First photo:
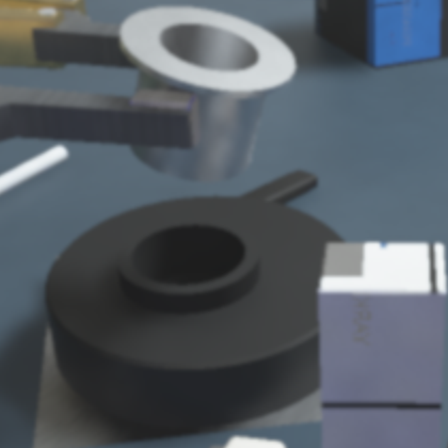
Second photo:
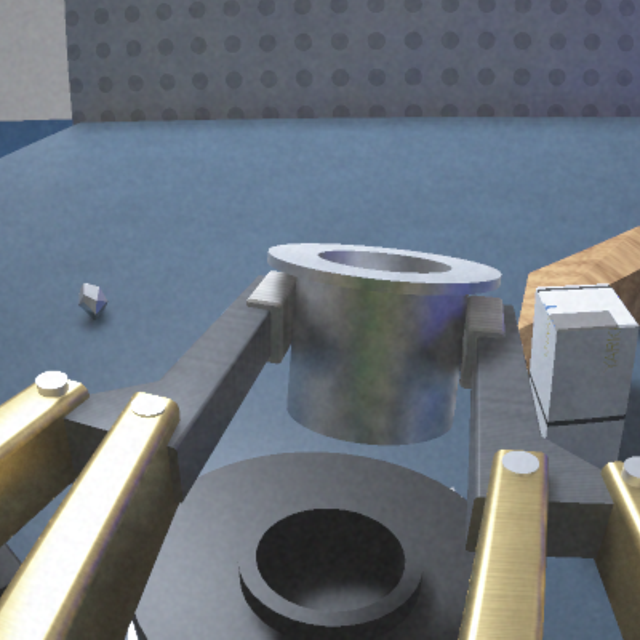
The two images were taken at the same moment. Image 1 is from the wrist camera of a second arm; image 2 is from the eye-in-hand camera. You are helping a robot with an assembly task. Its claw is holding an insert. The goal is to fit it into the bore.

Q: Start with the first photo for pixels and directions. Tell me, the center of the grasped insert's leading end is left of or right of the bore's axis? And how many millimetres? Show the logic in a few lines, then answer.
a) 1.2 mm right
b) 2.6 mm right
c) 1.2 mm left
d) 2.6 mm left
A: Leading end at (190, 147), bore at (189, 253)
Gap along the axis ≈ 38.3 mm
Pushed straight in, it lands at (199, 266)
Its miss has a component of 9.3 px right
Scale that way ≈ 3.53 px/mm
Offset = 9.3 / 3.53 = 2.6 mm
Final answer: b
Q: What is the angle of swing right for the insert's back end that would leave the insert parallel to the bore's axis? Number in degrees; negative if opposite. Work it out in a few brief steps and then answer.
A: Leading end at (190, 147)
30 mm back along its center line: (209, 48)
If it were straight, that would be at (181, 42)
The difference has a component of 27.2 px right
At about 4.01 px/mm, that's 27.2 / 4.01 = 6.8 mm
Its back end leans asin(6.8 / 30) = 13° that way, so its leading end points left
Final answer: -13
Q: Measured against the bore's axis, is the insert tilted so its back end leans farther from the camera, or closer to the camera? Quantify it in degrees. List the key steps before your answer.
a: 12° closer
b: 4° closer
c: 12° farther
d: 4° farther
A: If it were straight, the insert would be seen about 63° from end-on
It's seen about 59° from end-on
Its back end leans 63 - 59 = 4° closer to the camera, so its leading end points farther from the camera
Final answer: b
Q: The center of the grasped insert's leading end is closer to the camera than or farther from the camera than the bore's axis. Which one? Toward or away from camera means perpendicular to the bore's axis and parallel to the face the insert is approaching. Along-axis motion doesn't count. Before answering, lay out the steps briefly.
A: The first photo: leading end at (190, 147), bore at (189, 253)
The second photo: leading end at (370, 412), bore at (330, 556)
Let g be the gap along the axis, d the offset away from the first photo's camera, and s the offset to the right in the first photo
s ≈ 2.6 mm
In the first photo it looks 28.3 mm out along the axis: 0.84 g + 0.54 d = 28.3
In the second photo it looks 6.9 mm across the axis (right is positive): -0.99 d - 0.15 s = 6.9
Solving: g = 38.4 mm, d = -7.4 mm
Final answer: closer
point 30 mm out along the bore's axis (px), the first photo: (181, 163)
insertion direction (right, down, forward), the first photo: [-0.04, 0.85, 0.53]
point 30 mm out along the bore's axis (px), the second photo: (333, 454)
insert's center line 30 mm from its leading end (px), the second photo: (384, 263)
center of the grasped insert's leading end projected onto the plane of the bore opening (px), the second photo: (361, 545)
